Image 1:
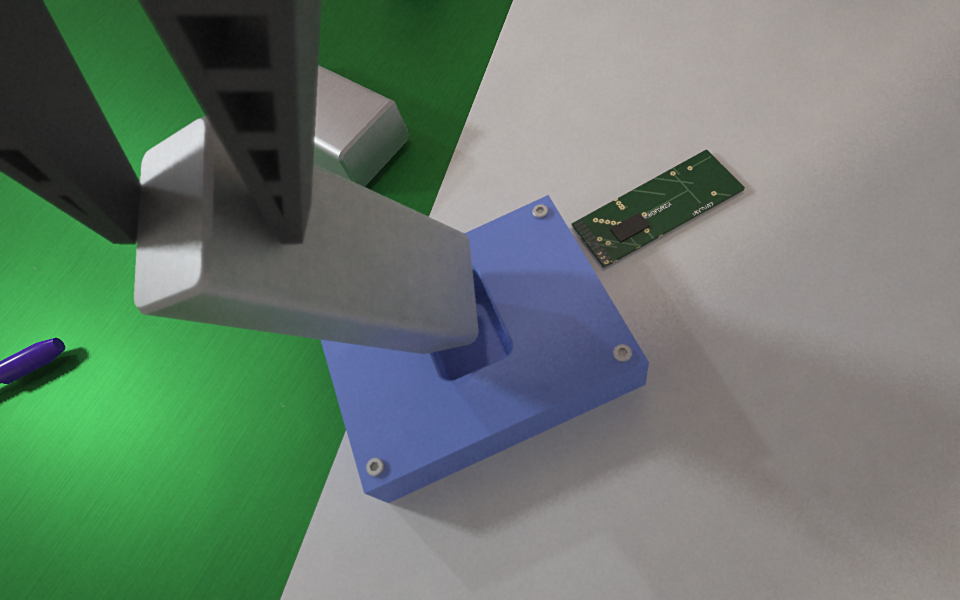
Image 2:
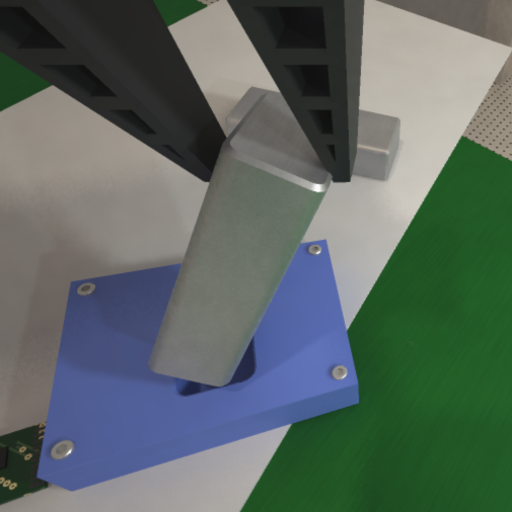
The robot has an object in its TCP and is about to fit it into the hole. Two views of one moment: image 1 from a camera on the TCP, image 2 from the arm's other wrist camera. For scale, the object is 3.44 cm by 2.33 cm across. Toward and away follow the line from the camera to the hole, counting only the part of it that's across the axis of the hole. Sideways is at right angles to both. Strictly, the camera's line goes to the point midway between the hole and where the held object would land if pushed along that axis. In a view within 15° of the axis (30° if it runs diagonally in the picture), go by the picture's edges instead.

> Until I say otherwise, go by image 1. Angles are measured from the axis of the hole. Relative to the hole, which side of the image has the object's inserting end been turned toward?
Right

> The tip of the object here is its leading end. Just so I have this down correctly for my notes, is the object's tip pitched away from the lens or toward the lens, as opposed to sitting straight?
Away

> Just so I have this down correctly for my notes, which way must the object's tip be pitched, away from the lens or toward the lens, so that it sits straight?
Toward

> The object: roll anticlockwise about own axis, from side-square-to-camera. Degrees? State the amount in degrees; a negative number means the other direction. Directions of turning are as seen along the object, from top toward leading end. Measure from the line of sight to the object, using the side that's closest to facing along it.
26

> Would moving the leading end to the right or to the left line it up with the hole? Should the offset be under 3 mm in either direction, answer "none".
none

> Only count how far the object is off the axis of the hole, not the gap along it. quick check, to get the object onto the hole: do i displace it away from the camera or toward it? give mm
toward the camera, 4 mm

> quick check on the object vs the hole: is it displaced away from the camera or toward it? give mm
away from the camera, 4 mm

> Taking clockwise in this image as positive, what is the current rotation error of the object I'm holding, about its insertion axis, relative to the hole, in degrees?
+21°

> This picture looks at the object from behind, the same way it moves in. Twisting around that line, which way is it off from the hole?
Clockwise.
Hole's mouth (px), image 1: (459, 321)
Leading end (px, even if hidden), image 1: (444, 294)
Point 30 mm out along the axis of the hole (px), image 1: (434, 275)
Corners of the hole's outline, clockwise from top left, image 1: (408, 293), (473, 263), (515, 351), (444, 384)
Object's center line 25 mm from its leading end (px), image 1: (389, 278)
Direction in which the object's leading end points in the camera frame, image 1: [0.54, 0.16, 0.83]
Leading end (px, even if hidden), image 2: (208, 337)
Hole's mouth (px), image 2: (214, 341)
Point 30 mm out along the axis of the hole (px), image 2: (190, 297)
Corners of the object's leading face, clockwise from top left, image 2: (193, 292), (255, 310), (223, 386), (149, 369)
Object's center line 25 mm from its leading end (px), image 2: (228, 290)
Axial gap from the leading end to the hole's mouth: 12 mm
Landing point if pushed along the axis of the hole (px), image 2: (216, 351)
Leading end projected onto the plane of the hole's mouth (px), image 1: (453, 310)
